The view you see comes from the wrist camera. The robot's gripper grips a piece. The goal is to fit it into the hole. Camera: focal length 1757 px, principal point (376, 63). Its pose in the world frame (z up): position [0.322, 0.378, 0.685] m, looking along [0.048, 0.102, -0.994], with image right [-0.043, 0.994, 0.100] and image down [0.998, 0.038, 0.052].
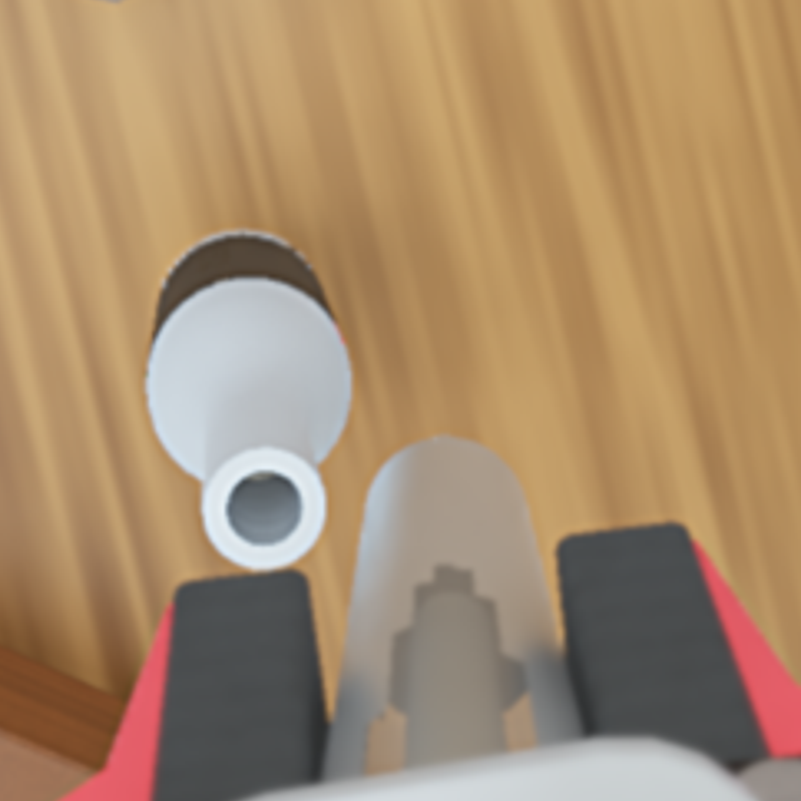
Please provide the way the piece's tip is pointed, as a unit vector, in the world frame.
[0.07, 0.13, -0.99]
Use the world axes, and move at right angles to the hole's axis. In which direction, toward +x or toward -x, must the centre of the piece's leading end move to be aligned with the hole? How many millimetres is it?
+x, 5.0 mm
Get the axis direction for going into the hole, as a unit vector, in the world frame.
[0.00, 0.00, -1.00]
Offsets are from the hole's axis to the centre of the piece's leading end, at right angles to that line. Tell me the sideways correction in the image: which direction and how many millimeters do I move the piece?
Left, 16.5 mm
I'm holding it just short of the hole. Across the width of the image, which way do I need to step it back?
To the left.
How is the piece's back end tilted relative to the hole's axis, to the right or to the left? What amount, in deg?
left, 6°
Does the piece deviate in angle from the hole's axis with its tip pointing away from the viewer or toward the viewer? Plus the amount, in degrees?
away, 6°
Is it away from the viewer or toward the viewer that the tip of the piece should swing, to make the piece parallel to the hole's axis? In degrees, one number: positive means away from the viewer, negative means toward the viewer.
-6
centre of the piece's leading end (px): (444, 456)
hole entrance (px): (264, 508)
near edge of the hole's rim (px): (253, 471)
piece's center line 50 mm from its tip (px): (450, 620)
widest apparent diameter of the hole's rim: 79 px
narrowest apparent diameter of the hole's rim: 76 px
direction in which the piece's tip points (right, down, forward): [0.03, 0.02, 1.00]
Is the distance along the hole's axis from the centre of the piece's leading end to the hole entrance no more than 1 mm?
yes
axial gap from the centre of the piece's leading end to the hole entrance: 0.4 mm
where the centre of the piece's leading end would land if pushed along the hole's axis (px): (443, 454)
